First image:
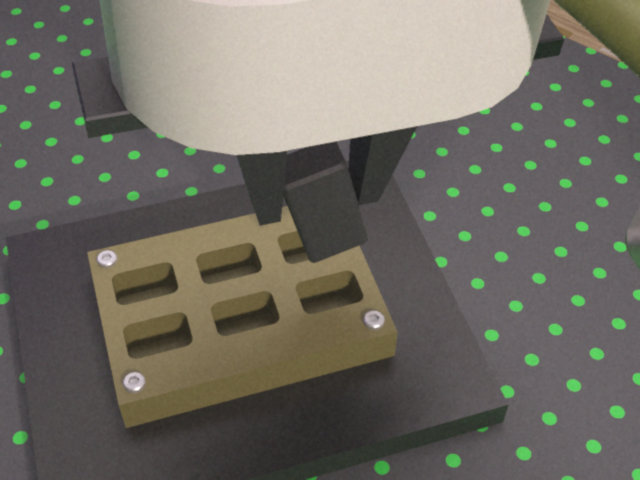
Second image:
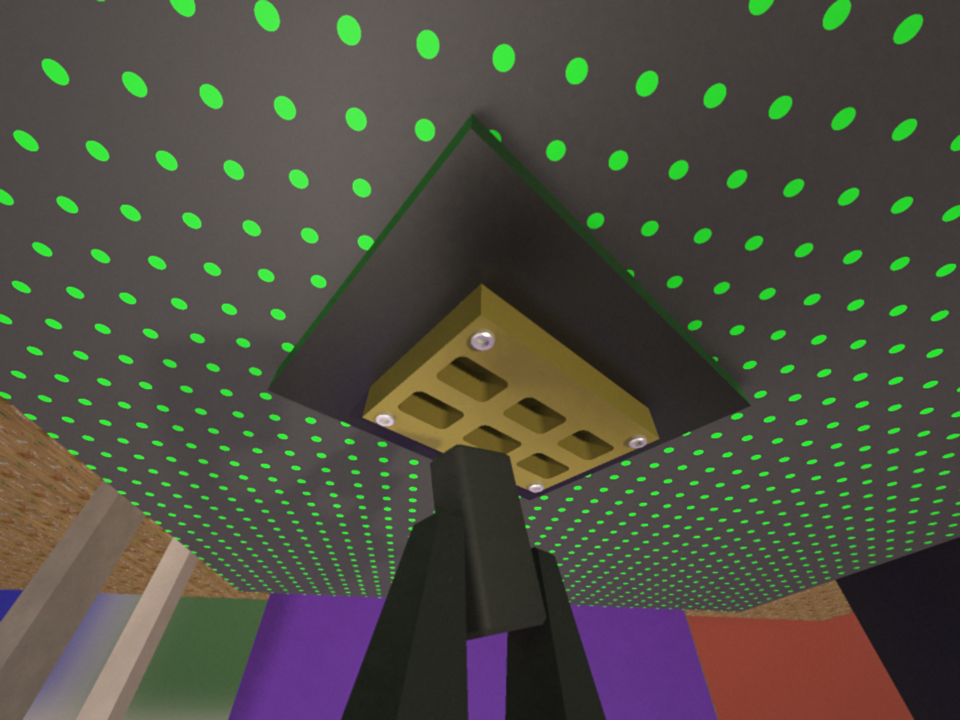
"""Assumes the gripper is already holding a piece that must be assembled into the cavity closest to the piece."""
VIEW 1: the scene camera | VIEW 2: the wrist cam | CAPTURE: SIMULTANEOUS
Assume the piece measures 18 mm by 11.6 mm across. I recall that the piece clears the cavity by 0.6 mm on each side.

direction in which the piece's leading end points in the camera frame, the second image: [-0.17, -0.80, 0.57]
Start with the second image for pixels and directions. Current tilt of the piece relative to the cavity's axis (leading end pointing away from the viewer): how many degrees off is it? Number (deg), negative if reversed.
-8
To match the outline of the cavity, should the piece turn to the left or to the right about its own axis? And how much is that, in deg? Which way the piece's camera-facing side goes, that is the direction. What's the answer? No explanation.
0 degrees
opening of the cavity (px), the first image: [329, 291]
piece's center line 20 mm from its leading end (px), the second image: [485, 545]
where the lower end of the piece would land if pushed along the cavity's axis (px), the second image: [472, 377]
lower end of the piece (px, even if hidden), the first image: [334, 239]
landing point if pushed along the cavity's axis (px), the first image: [333, 293]
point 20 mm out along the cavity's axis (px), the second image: [471, 440]
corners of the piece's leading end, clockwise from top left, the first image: [303, 237], [355, 217], [366, 242], [313, 262]
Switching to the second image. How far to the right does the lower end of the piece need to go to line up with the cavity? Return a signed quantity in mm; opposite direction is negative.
0.2
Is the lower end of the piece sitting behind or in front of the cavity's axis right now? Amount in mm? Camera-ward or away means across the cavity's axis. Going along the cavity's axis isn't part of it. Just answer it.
1.3 mm in front
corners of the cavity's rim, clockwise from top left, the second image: [432, 376], [461, 353], [511, 384], [482, 404]
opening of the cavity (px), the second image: [472, 380]
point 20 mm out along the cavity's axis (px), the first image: [330, 250]
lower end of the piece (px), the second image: [470, 456]
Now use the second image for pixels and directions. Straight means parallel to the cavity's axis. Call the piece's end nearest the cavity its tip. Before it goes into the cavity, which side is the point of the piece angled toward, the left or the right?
It's angled toward the left.
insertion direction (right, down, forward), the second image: [0.01, -0.72, 0.69]
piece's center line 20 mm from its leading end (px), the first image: [320, 197]
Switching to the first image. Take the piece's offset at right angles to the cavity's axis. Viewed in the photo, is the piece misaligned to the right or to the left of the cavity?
Right
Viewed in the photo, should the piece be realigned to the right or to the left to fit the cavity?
Left
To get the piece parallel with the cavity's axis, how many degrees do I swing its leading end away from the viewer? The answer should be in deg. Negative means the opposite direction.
-5
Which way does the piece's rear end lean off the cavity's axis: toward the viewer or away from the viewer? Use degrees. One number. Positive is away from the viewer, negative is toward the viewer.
-5
